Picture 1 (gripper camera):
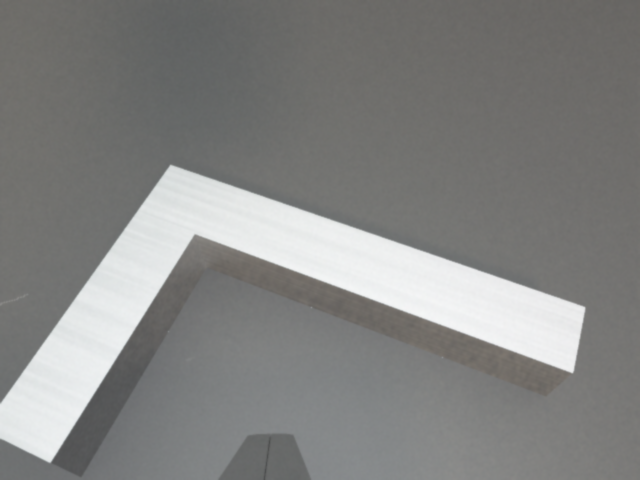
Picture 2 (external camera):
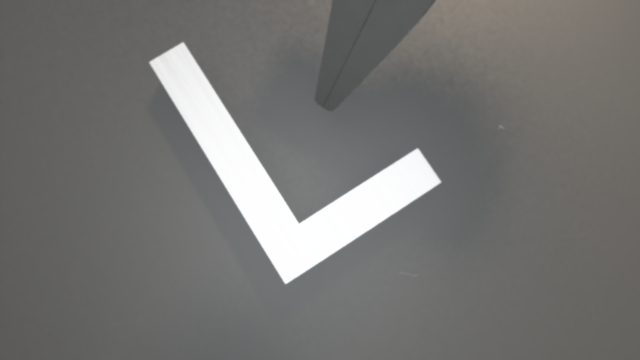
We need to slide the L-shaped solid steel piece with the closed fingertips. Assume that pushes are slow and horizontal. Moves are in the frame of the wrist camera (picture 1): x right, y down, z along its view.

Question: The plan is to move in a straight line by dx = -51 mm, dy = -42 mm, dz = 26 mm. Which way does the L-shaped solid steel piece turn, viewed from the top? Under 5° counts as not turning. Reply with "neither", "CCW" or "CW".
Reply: CW
